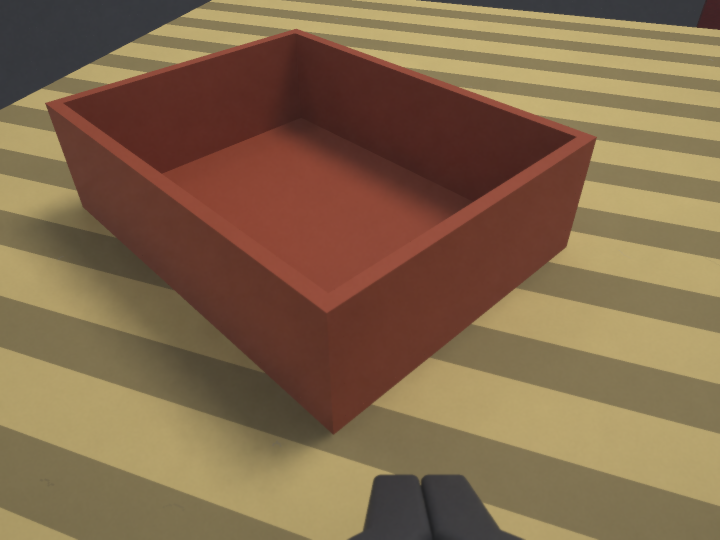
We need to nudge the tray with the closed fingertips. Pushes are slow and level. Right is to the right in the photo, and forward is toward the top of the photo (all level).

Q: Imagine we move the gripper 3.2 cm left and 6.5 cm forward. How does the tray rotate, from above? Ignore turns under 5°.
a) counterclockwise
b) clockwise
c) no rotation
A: b
